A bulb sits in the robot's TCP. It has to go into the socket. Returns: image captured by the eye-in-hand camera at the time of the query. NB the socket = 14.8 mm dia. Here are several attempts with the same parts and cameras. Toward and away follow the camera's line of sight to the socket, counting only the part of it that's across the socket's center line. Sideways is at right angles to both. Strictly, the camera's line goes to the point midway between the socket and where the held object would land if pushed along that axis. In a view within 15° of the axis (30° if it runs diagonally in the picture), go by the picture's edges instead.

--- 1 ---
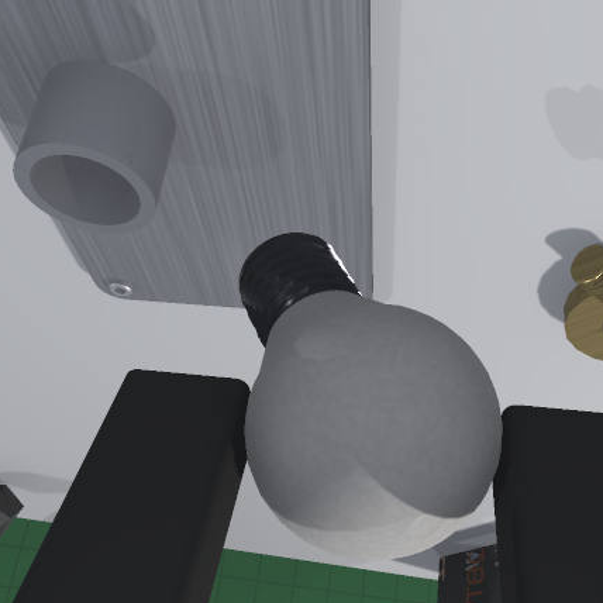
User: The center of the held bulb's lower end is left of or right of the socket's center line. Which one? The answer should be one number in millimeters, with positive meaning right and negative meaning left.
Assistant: 27.9
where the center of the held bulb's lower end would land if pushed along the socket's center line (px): (300, 199)
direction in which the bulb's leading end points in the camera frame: [-0.40, -0.65, 0.64]

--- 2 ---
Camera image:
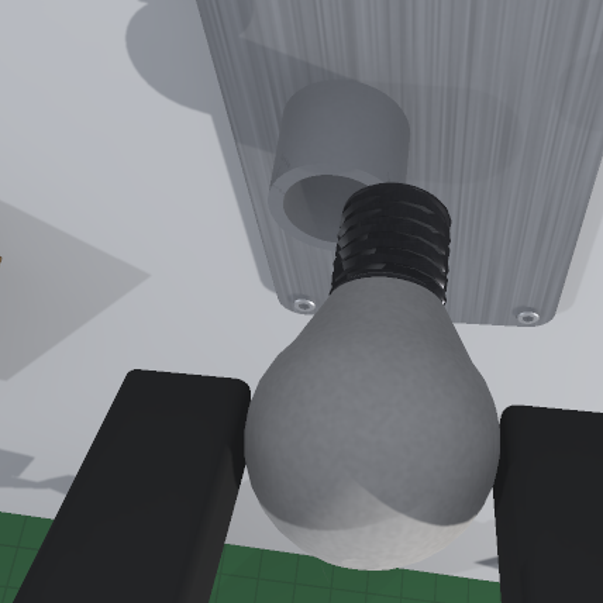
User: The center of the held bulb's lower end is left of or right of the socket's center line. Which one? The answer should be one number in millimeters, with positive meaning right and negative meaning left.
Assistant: 8.1
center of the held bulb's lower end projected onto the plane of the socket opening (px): (401, 165)
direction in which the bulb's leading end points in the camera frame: [0.07, -0.89, 0.44]

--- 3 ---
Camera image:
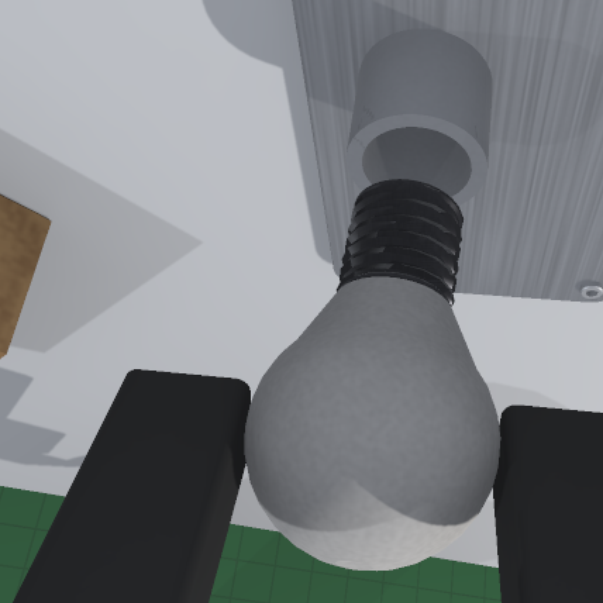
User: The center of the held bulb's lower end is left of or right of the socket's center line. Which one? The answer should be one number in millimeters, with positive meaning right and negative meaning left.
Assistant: -0.4
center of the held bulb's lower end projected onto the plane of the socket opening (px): (416, 143)
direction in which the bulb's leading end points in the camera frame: [0.12, -0.91, 0.41]

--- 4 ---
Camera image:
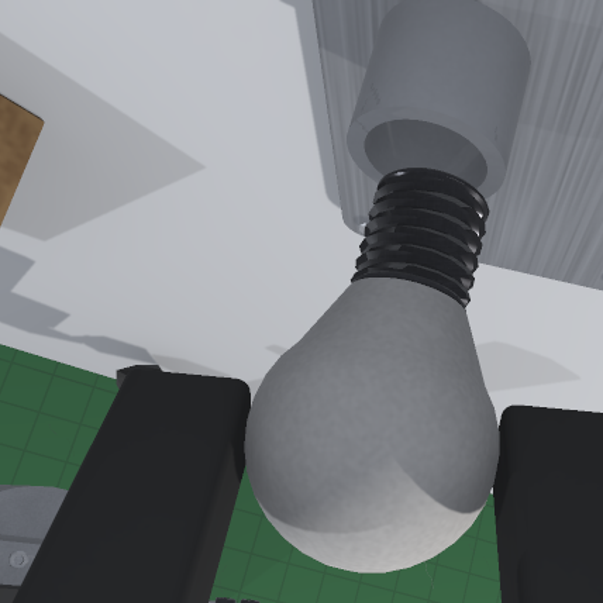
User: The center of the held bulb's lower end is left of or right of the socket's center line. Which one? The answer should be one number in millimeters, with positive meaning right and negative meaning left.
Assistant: 2.1
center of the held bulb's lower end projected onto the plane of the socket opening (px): (439, 174)
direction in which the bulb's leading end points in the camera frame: [0.22, -0.94, 0.26]

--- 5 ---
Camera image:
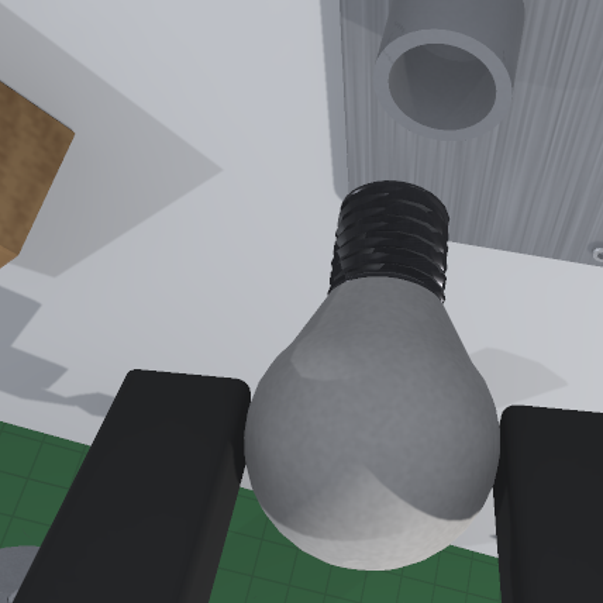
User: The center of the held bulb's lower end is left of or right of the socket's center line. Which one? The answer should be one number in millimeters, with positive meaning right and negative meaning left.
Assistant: -2.5
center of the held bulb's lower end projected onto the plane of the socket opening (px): (423, 87)
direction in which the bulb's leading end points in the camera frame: [0.06, -0.90, 0.43]

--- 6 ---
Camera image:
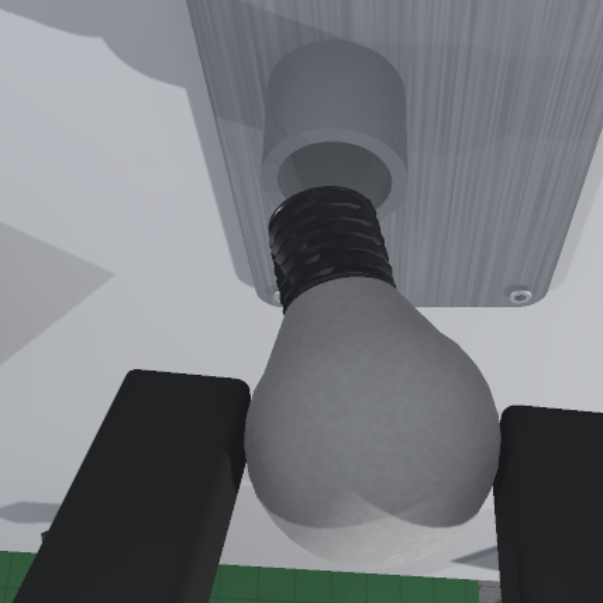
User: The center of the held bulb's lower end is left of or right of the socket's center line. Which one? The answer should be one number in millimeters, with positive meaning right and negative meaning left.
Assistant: -1.6
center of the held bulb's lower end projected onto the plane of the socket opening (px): (322, 176)
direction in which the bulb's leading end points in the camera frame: [-0.23, -0.87, 0.44]

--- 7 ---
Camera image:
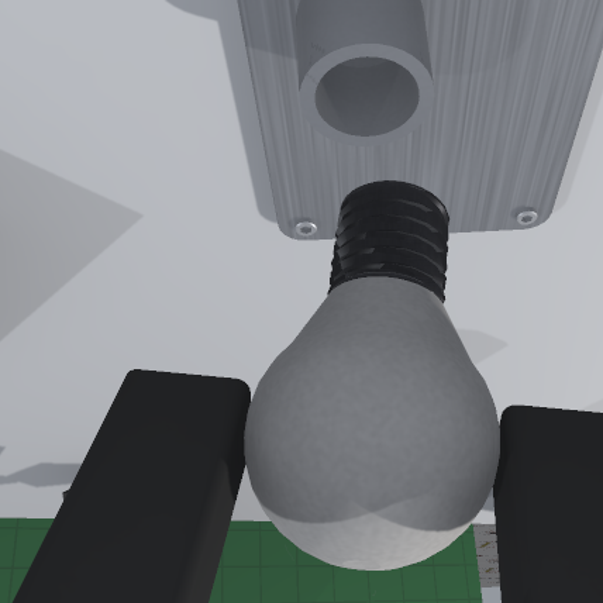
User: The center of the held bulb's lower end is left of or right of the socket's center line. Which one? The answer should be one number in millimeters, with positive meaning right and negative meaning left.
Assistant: 2.1
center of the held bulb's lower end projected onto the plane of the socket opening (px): (380, 73)
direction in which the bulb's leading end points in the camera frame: [0.06, -0.90, 0.43]

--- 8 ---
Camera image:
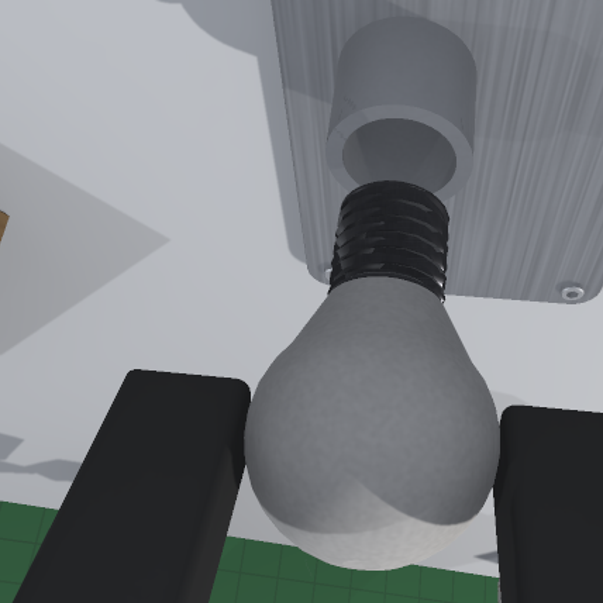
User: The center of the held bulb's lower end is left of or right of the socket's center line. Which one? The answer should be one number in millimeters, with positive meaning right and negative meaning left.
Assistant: 0.0
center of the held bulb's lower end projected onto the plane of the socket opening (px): (399, 161)
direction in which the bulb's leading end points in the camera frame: [0.06, -0.90, 0.43]
